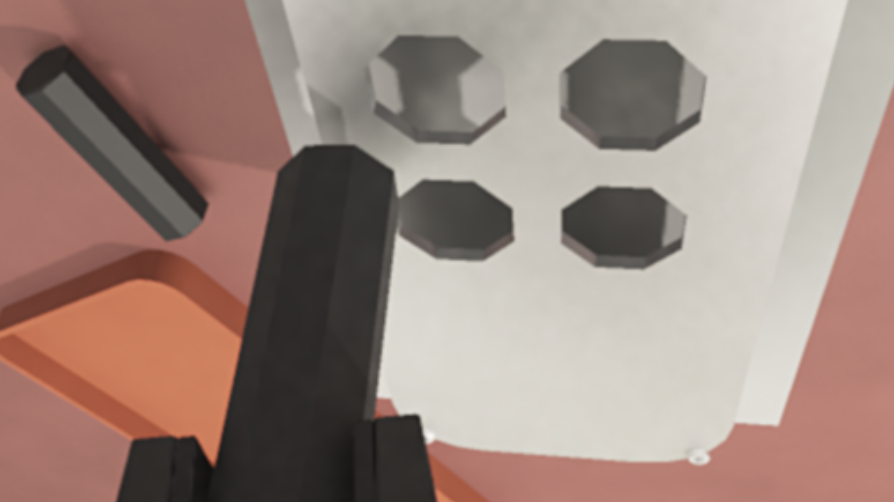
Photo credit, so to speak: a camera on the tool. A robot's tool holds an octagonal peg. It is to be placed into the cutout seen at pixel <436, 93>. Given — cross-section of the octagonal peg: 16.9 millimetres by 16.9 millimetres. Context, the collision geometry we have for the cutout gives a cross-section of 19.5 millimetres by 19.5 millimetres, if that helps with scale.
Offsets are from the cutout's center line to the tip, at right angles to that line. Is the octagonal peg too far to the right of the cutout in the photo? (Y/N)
N
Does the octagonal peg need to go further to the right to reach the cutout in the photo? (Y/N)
Y
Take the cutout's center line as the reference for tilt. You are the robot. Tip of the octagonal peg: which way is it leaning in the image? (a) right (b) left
b
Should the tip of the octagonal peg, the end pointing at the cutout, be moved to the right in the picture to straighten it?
Yes
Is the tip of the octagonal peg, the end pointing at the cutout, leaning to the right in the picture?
No
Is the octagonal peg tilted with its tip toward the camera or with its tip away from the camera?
It's tilted 3° with its tip away from the camera.
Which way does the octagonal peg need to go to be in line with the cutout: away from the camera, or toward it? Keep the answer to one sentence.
It needs to go toward the camera.
